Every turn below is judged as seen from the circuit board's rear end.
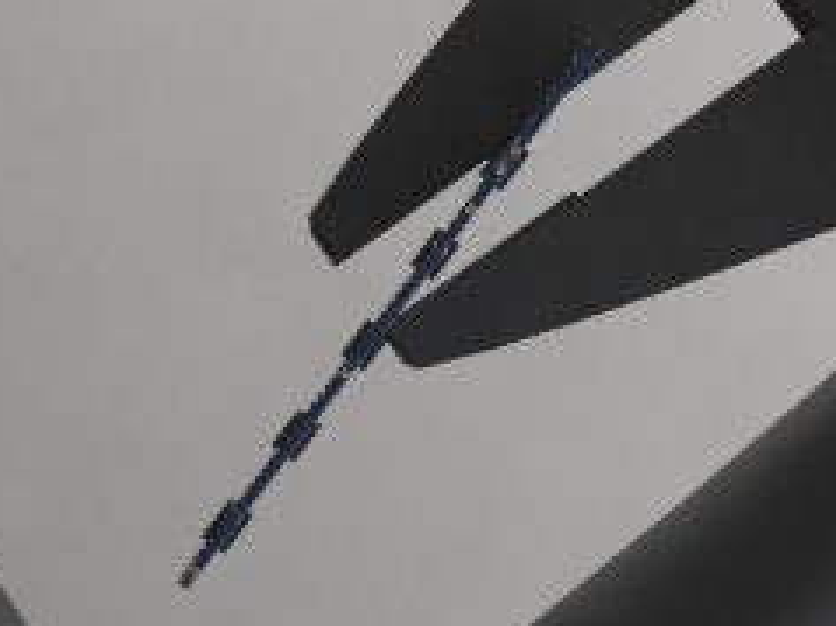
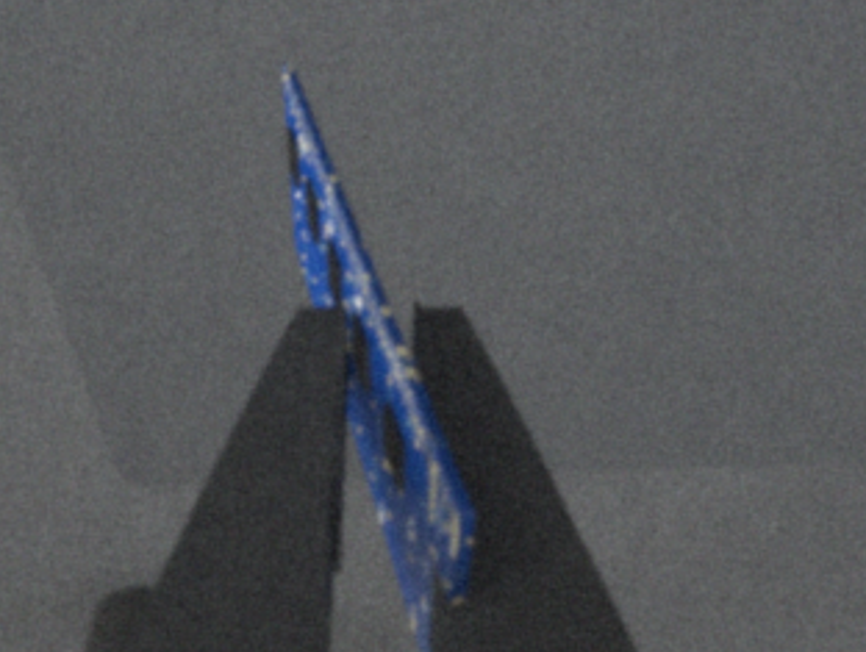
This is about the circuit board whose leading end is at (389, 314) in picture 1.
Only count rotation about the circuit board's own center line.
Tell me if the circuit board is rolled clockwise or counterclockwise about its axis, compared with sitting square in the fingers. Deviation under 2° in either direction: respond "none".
Clockwise
